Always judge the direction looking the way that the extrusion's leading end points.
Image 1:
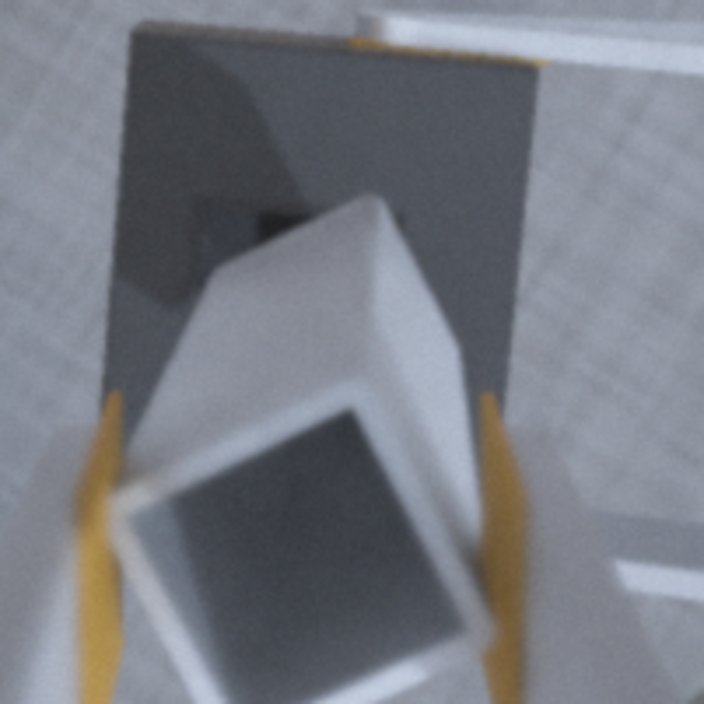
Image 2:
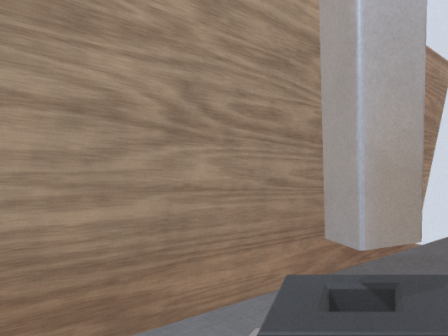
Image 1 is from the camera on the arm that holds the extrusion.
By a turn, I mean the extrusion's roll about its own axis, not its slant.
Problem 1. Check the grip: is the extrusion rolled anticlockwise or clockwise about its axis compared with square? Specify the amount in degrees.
27 degrees anticlockwise

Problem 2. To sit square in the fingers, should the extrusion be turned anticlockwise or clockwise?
clockwise
